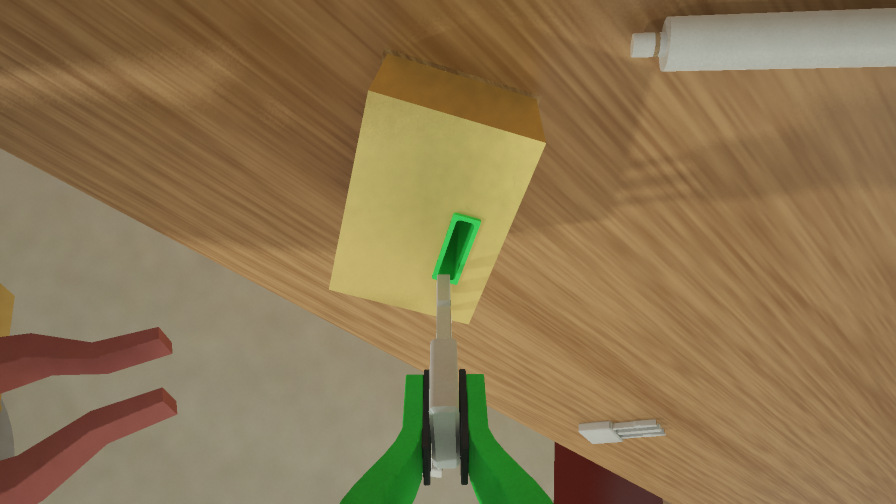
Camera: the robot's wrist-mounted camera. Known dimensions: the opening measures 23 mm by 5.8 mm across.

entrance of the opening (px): (455, 251)
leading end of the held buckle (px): (444, 297)
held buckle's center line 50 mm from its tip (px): (445, 428)
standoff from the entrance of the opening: 2 mm
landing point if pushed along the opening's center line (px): (444, 293)
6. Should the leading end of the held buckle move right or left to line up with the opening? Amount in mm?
right, 2 mm
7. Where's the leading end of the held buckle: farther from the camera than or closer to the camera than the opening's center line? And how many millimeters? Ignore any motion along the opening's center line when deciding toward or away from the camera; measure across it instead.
farther, 17 mm
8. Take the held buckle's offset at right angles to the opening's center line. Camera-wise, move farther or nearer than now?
Nearer
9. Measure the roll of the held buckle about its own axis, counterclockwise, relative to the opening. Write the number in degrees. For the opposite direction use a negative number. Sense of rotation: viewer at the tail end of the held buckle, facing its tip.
17
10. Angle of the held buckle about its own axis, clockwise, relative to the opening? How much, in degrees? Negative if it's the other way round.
-17
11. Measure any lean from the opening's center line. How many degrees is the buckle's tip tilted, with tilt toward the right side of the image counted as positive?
-4°
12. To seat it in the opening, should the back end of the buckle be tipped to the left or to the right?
left
